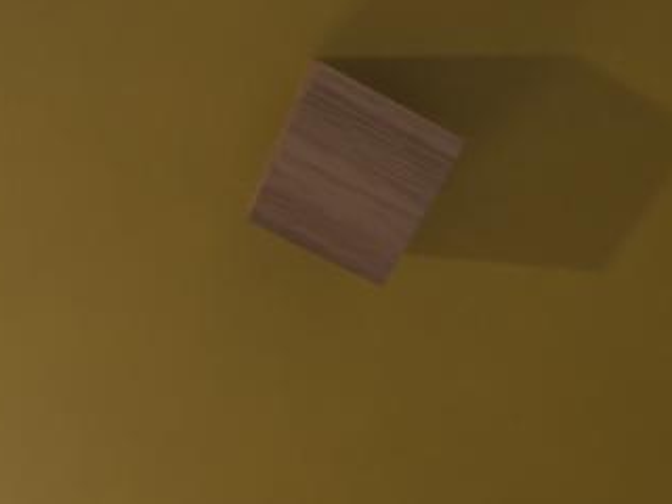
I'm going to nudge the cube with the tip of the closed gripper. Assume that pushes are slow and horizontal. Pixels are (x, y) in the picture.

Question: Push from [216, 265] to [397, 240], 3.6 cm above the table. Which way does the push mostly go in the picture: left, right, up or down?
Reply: right

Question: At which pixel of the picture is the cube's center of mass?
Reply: [345, 169]

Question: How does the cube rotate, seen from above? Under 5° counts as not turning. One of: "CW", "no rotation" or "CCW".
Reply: CCW
